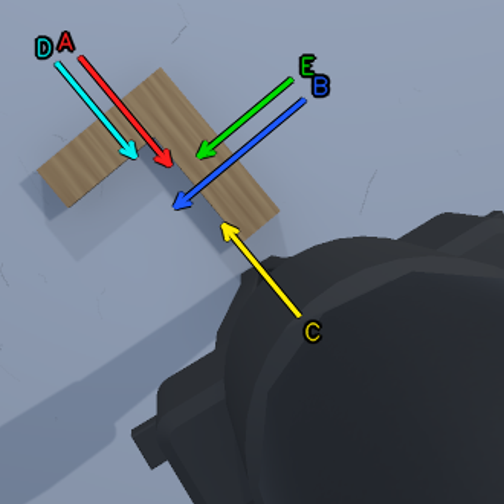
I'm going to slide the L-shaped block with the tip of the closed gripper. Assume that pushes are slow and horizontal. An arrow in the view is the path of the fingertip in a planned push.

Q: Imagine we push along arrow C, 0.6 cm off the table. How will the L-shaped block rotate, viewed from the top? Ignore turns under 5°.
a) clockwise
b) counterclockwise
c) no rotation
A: c
